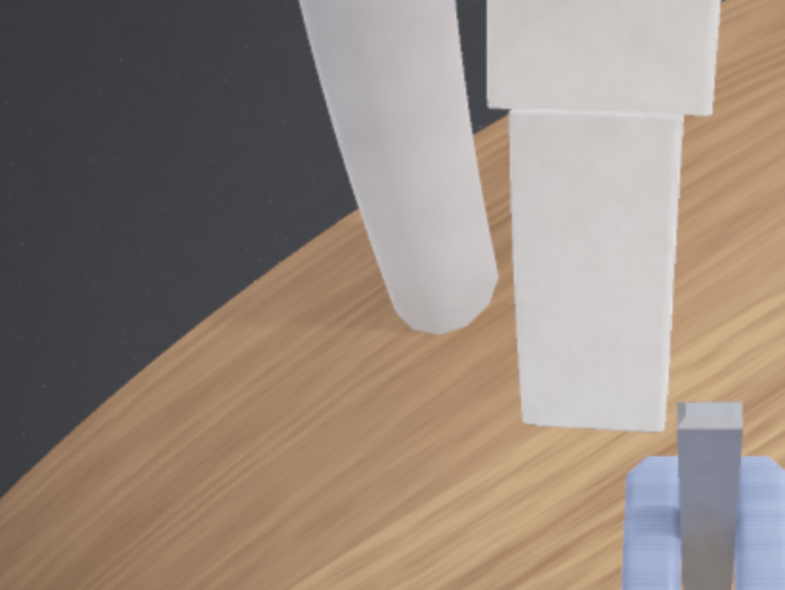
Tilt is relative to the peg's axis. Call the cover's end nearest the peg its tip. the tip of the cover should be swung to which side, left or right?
right
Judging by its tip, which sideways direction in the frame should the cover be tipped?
Right
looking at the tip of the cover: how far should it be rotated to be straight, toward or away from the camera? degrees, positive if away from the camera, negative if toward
+14°
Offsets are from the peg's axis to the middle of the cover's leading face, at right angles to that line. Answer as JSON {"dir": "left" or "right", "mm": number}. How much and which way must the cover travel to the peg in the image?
{"dir": "right", "mm": 8.1}
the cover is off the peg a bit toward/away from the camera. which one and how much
toward, 4.6 mm
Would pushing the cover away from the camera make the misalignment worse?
No
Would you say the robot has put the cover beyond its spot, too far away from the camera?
No
